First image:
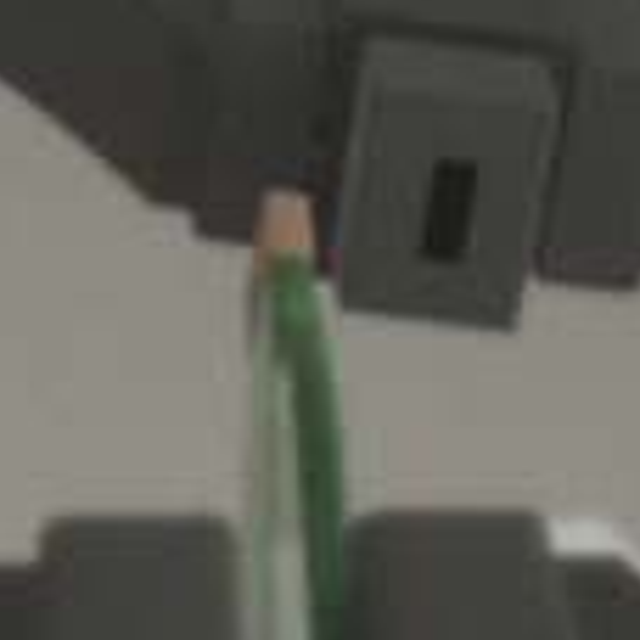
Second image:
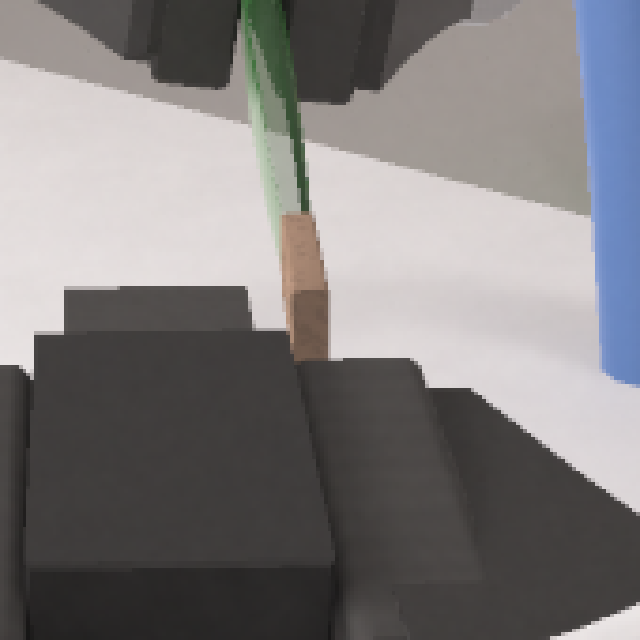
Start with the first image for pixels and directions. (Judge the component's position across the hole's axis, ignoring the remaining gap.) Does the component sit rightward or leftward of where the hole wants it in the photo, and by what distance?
Leftward, 9.6 mm
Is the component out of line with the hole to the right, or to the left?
left
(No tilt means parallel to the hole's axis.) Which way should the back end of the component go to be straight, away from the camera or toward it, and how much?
Away from the camera, 3 degrees.
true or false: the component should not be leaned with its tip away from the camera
true
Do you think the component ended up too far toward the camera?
Yes
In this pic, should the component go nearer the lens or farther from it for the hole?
Farther
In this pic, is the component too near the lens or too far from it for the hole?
Too near
